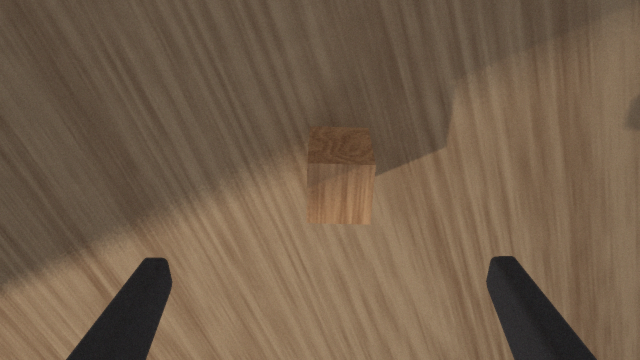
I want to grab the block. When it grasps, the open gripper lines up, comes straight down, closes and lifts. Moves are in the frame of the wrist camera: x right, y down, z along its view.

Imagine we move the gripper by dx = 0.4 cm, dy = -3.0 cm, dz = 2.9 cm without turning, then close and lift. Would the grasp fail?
No
